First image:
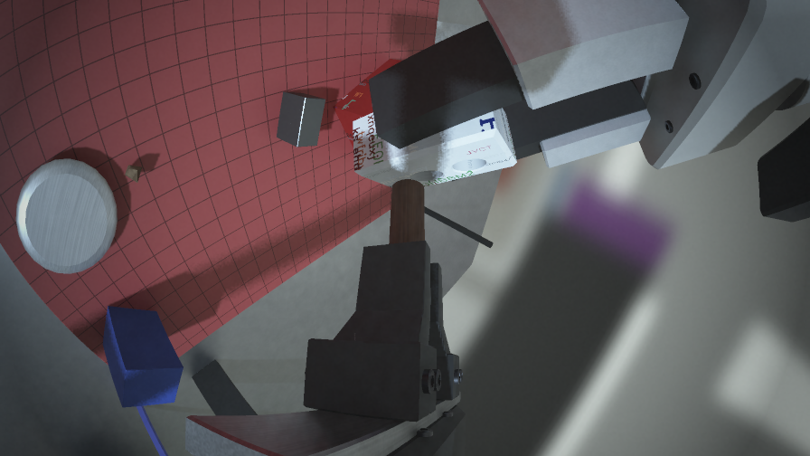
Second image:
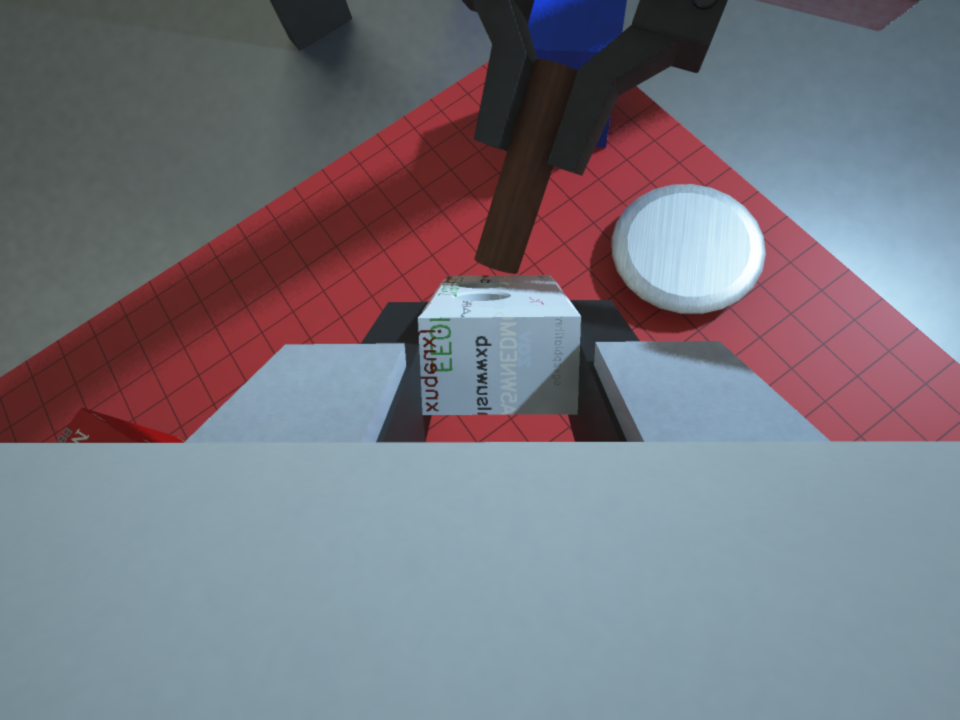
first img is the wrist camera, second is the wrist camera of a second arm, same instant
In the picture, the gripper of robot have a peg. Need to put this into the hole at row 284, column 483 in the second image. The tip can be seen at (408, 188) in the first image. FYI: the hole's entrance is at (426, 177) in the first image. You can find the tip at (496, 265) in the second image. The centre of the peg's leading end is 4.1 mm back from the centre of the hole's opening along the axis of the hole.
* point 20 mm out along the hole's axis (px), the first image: (432, 226)
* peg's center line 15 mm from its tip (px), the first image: (407, 222)
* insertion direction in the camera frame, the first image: [-0.08, -0.98, 0.16]
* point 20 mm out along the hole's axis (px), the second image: (481, 206)
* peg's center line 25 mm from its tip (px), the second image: (525, 175)
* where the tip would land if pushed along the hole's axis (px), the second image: (496, 280)
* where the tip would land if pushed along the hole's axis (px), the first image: (407, 179)
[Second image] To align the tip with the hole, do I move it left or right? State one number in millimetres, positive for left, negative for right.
3.6
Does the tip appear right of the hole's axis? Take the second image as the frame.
yes
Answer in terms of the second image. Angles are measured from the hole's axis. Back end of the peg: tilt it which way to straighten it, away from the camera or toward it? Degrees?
Away from the camera, 4°
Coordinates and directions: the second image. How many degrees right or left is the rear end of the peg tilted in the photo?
18° right.
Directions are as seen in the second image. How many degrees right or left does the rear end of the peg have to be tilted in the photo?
18° left.
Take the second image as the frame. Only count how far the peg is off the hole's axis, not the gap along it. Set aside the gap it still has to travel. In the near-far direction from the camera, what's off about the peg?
It's too far from the camera.
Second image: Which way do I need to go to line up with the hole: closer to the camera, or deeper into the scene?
Closer to the camera.
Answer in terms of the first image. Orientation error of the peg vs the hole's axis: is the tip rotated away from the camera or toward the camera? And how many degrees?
18 degrees away
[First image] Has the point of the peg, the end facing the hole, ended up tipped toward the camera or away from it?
Away from it
